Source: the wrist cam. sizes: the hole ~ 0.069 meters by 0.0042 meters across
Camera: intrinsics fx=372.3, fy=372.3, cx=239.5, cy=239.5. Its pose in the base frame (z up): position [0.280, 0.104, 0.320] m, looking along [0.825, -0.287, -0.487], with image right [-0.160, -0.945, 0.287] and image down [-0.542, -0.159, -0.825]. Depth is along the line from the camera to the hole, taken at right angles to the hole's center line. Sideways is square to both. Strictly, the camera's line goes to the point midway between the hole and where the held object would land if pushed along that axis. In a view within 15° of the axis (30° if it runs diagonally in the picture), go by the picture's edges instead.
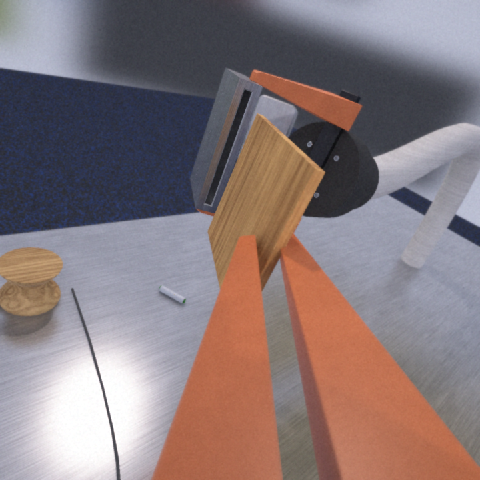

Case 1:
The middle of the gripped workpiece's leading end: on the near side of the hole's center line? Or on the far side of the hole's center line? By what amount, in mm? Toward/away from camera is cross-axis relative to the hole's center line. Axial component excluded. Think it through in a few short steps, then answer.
Leading end at (233, 177), hole at (226, 151)
Gap along the axis ≈ 24.2 mm
Pushed straight in, it lands at (227, 162)
Its miss has a component of 9.9 px to the far side
Scale that way ≈ 1.67 px/mm
Offset = 9.9 / 1.67 = 5.9 mm
Final answer: 5.9 mm to the far side
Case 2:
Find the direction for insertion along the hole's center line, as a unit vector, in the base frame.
[1.00, 0.00, -0.06]
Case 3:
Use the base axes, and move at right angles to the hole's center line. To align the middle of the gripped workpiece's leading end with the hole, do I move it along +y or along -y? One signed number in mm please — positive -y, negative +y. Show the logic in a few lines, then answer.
Move right ≈ 2.7 mm, along [0.04, -0.76, 0.64]
Move to the far side ≈ -5.9 mm, along [-0.04, -0.65, -0.76]
y: 2.7 × -0.76 + -5.9 × -0.65 = 1.8 mm
Final answer: -1.8
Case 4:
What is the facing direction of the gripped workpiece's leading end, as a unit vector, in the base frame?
[1.00, 0.00, -0.06]
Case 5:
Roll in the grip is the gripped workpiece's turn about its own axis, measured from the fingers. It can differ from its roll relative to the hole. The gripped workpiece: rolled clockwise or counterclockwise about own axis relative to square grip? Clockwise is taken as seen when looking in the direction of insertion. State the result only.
Clockwise
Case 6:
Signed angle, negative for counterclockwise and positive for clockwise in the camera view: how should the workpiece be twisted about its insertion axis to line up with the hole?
-2°
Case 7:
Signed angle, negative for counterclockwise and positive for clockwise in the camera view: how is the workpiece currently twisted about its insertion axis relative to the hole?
2°
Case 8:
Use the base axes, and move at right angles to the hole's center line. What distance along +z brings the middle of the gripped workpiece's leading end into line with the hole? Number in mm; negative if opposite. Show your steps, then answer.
Move right ≈ 2.7 mm, along [0.04, -0.76, 0.64]
Move to the far side ≈ -5.9 mm, along [-0.04, -0.65, -0.76]
z: 2.7 × 0.64 + -5.9 × -0.76 = 6.2 mm
Final answer: +6.2
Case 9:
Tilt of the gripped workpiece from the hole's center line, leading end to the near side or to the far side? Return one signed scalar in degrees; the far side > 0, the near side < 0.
0
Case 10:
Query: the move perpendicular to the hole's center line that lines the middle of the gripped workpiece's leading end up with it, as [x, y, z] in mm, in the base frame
[0.4, 1.8, 6.3]
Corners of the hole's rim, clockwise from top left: (244, 89), (252, 92), (211, 205), (204, 203)
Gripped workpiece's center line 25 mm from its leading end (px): (242, 196)
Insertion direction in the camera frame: [-0.18, -0.49, 0.85]
